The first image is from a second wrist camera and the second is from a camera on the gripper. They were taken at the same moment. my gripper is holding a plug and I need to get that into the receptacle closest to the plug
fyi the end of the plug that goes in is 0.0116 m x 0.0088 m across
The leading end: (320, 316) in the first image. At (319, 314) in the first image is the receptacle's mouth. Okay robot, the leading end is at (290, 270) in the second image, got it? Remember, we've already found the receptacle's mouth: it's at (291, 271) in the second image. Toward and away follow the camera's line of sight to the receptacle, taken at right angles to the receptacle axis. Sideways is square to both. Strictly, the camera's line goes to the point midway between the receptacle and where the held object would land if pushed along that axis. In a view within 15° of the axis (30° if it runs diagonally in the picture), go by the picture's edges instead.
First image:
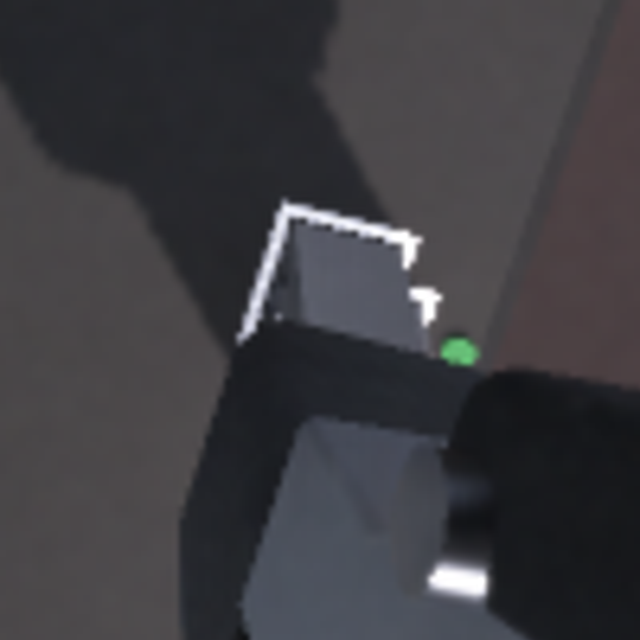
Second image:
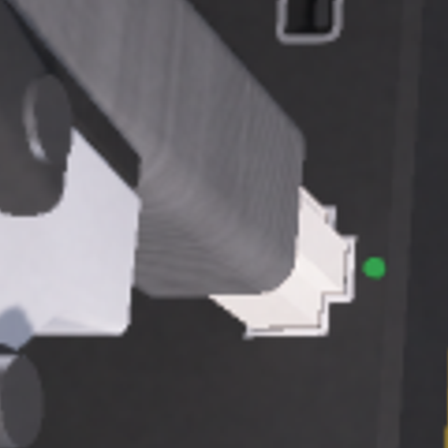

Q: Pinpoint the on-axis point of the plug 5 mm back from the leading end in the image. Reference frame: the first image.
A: (326, 362)
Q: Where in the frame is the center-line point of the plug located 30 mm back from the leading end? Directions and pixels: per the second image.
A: (131, 129)
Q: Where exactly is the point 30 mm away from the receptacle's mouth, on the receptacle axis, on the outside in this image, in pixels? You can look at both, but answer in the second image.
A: (132, 129)
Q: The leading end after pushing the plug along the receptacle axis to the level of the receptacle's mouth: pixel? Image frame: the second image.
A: (291, 271)
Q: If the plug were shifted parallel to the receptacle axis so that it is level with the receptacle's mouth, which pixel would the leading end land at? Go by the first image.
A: (320, 314)
